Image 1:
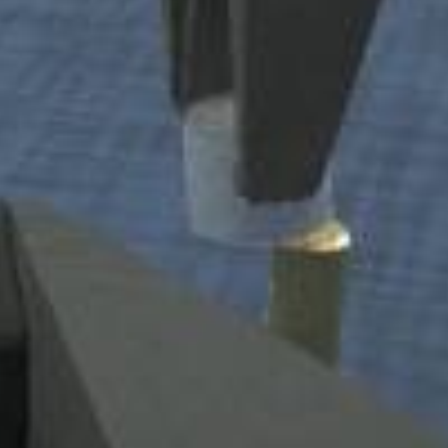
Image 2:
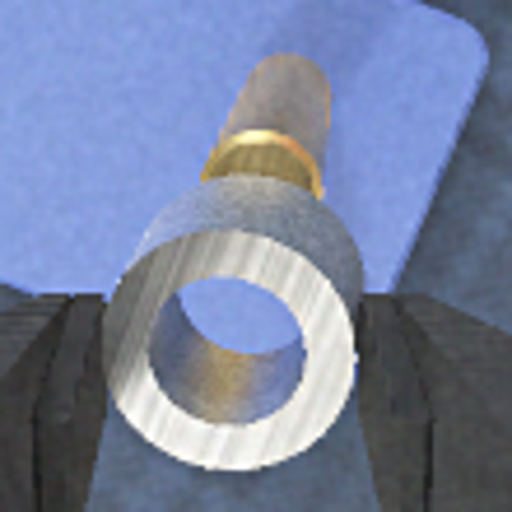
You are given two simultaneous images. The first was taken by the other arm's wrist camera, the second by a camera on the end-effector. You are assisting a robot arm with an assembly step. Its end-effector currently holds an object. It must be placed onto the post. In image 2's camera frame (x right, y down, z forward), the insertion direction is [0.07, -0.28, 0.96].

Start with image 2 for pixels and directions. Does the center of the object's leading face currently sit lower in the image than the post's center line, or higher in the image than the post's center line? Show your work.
Leading end at (249, 285), post at (259, 193)
Gap along the axis ≈ 2.1 mm
Pushed straight on, it lands at (251, 279)
Its miss has a component of 86.3 px toward the bottom of the picture
Scale that way ≈ 12.42 px/mm
Offset = 86.3 / 12.42 = 6.9 mm
Answer: Lower
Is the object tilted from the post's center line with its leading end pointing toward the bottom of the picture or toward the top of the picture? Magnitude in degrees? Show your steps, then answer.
Leading end at (249, 285)
10 mm back along its center line: (234, 330)
If it were straight, that would be at (242, 317)
The difference has a component of 13.2 px toward the bottom of the picture
At about 13.27 px/mm, that's 13.2 / 13.27 = 1.0 mm
Its rear end leans asin(1.0 / 10) = 6° that way, so its leading end points toward the top of the picture
Answer: Up, 6°
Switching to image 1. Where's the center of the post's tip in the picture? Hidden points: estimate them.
(312, 229)
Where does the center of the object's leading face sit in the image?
(260, 218)
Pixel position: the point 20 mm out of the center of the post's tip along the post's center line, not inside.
(324, 85)
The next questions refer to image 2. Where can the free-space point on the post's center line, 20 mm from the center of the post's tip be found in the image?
(244, 247)
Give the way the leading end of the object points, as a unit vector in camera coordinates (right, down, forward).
[0.12, -0.37, 0.92]
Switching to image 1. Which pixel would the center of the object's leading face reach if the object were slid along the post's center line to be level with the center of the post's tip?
(259, 233)
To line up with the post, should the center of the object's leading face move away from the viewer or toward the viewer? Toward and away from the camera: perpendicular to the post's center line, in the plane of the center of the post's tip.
Away
